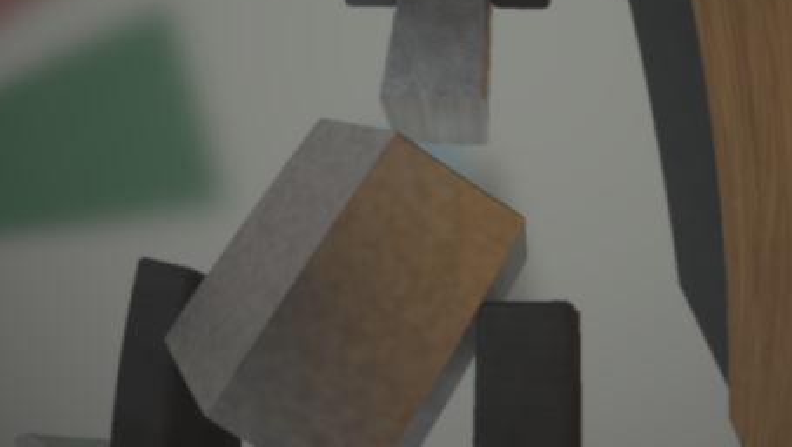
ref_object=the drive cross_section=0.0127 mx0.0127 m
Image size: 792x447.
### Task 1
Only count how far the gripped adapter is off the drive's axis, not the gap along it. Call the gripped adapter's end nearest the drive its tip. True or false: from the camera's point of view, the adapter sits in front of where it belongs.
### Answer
True

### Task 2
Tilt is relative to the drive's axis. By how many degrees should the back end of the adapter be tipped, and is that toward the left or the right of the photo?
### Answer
26°, toward the right.

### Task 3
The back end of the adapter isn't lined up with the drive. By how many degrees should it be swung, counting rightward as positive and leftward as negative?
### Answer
+26°
